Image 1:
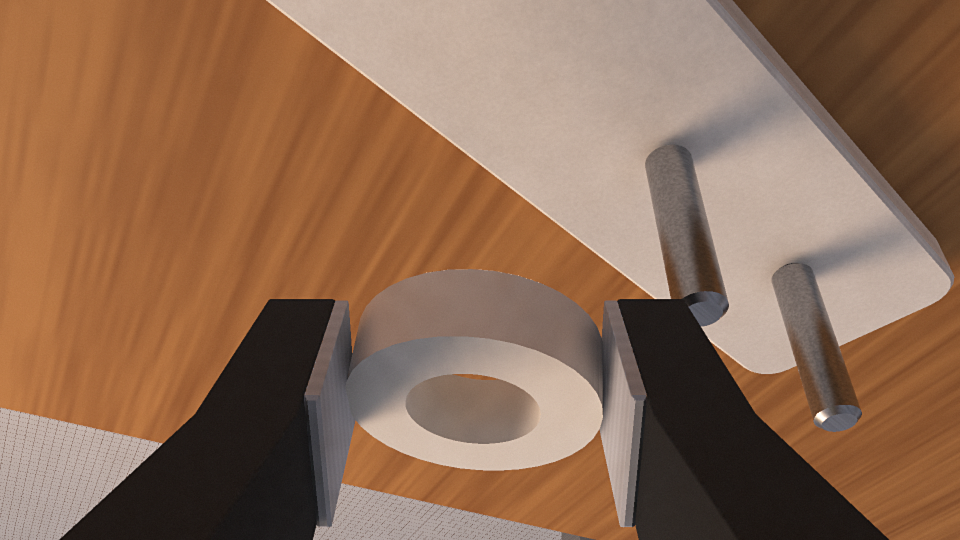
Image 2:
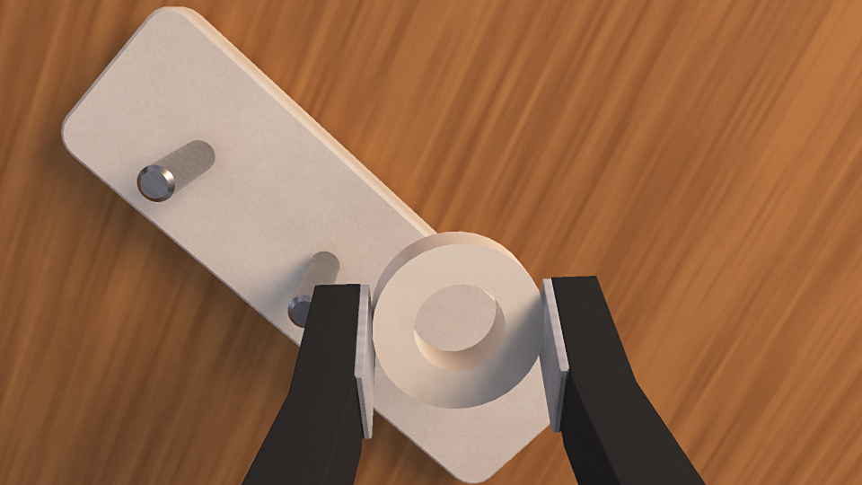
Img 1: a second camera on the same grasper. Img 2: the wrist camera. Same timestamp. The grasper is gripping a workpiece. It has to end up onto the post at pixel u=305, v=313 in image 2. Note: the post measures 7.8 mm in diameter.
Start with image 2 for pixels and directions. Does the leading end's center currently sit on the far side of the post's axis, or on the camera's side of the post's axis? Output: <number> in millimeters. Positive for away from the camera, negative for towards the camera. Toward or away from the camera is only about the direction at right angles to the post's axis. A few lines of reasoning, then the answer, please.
Image 2: leading end at (453, 310), post at (305, 313)
Image 1: leading end at (479, 345), post at (702, 314)
Let g be the gap along the axis, d the offset away from image 2's camera, and s the offset to the right in image 2
s ≈ 30.9 mm
In image 2 it looks -11.6 mm out along the axis: 0.4 g + 0.89 d - 0.21 s = -11.6
In image 1 it looks -1.8 mm out along the axis: 0.8 g - 0.52 d - 0.3 s = -1.8
Solving: g = 4.3 mm, d = -7.7 mm
Final answer: -7.7
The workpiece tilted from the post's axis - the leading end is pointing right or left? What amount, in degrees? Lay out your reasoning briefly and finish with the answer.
Leading end at (453, 310)
10 mm back along its center line: (459, 327)
If it were straight, that would be at (454, 329)
The difference has a component of 4.3 px right
At about 5.06 px/mm, that's 4.3 / 5.06 = 0.8 mm
Its back end leans asin(0.8 / 10) = 5° that way, so its leading end points left
Final answer: Left, 5°
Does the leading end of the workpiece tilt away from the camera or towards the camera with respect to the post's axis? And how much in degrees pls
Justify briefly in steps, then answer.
Leading end at (453, 310)
10 mm back along its center line: (459, 327)
If it were straight, that would be at (454, 329)
The difference has a component of 2.8 px towards the camera
At about 4.73 px/mm, that's 2.8 / 4.73 = 0.6 mm
Its back end leans asin(0.6 / 10) = 3° that way, so its leading end points away from the camera
Final answer: Away, 3°
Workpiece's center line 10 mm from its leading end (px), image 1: (473, 407)
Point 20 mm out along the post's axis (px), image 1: (729, 436)
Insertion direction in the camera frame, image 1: [-0.01, -0.75, 0.66]
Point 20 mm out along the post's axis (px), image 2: (289, 352)
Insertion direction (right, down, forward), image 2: [0.00, -0.29, 0.96]
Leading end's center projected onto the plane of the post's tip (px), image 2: (452, 303)
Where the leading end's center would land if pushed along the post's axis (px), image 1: (479, 320)
